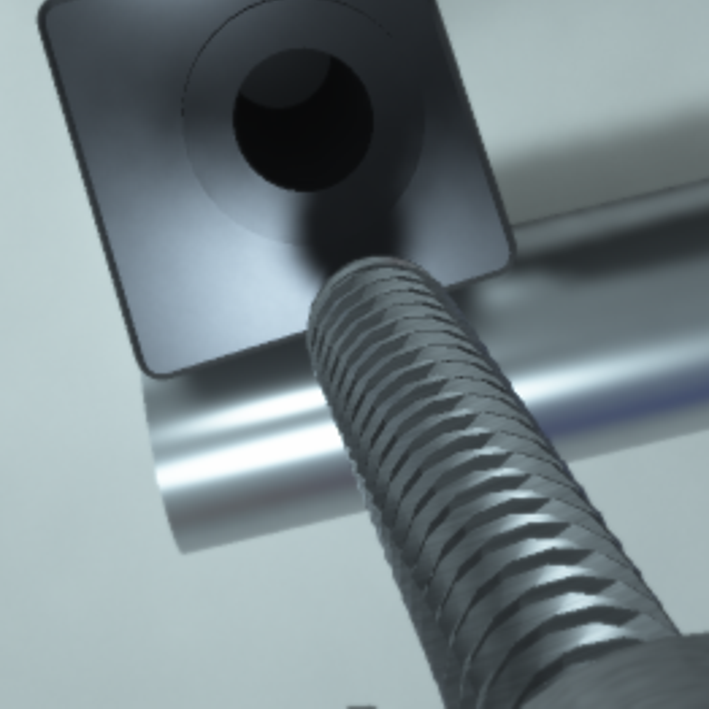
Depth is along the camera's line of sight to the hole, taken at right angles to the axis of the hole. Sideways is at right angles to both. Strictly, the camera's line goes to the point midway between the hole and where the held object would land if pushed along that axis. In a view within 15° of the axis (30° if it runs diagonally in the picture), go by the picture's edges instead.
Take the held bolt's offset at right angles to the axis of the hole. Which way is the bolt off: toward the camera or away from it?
Away from the camera, 19 mm.
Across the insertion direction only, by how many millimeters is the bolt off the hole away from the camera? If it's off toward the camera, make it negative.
+19 mm
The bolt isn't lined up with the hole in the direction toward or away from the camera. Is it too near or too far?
Too far
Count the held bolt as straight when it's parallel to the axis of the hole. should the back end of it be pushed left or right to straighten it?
left
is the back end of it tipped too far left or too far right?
right
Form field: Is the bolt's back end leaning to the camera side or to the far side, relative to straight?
The back end leans 7° to the far side.
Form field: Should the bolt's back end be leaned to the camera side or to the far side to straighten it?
The back end should be leaned 7° to the camera side.
